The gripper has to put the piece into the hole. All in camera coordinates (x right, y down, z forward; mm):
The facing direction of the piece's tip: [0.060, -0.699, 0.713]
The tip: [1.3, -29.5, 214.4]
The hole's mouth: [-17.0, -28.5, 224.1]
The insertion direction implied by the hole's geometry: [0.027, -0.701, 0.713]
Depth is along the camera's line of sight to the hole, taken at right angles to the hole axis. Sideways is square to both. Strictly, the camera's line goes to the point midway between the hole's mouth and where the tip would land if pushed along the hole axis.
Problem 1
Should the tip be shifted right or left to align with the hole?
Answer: left
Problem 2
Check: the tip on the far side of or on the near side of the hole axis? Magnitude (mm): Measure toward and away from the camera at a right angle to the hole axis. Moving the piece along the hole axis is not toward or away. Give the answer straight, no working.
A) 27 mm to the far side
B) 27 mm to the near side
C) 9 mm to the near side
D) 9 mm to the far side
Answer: C
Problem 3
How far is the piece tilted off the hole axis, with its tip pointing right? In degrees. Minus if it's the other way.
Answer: +1.9
